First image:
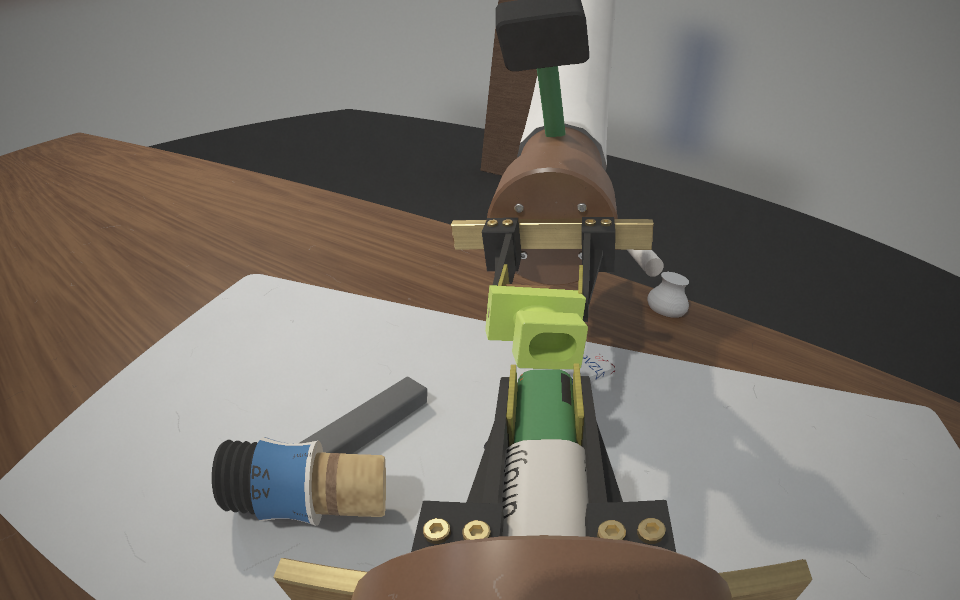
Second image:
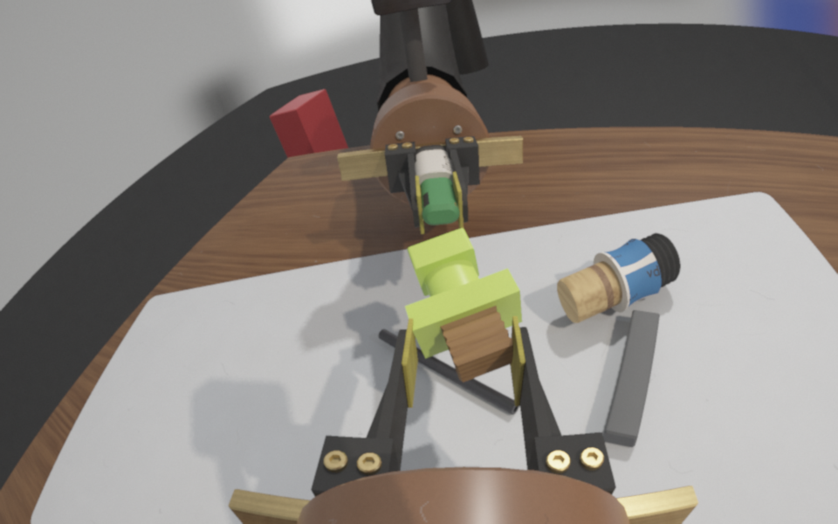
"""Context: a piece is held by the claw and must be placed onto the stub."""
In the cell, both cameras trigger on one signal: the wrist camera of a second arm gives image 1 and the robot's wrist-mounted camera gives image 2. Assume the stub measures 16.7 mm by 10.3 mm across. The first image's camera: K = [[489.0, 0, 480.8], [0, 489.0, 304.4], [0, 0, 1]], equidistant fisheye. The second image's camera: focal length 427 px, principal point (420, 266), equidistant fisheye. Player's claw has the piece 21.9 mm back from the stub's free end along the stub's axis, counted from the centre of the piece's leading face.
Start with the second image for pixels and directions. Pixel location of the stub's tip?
(441, 216)

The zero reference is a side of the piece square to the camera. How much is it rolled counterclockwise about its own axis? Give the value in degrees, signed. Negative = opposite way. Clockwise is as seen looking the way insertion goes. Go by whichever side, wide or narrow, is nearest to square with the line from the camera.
-5

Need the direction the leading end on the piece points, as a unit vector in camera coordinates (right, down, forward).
[-0.26, -0.69, 0.67]

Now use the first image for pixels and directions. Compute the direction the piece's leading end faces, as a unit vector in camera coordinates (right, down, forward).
[0.09, 0.32, -0.94]

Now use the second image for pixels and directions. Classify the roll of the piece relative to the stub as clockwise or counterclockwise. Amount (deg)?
10° counterclockwise

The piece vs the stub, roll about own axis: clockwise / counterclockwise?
Counterclockwise

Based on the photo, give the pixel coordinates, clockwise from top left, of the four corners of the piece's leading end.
(406, 247), (463, 227), (469, 255), (416, 275)

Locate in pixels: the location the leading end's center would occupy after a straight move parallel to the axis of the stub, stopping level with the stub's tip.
(435, 224)

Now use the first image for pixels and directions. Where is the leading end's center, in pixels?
(552, 347)

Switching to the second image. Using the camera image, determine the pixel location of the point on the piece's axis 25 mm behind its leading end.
(458, 298)

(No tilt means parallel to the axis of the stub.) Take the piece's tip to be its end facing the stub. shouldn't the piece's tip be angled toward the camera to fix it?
no

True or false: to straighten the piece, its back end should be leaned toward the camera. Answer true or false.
true

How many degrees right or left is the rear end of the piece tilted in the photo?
11° right.

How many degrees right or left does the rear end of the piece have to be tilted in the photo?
11° left.

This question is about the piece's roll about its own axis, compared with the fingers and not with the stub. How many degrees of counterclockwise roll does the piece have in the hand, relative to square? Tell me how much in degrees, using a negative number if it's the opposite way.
8

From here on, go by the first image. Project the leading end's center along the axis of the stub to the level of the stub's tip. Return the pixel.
(554, 387)

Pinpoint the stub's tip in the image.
(545, 378)

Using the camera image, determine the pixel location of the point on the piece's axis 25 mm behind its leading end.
(538, 321)

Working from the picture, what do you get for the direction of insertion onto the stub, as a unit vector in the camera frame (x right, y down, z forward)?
[-0.10, 0.51, -0.85]

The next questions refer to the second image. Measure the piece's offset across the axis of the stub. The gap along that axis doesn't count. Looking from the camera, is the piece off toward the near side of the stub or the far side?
Far side

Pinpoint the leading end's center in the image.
(439, 251)

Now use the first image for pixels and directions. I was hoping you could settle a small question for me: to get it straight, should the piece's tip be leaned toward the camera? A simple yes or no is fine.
No

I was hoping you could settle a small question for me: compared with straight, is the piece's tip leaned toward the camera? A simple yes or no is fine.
Yes
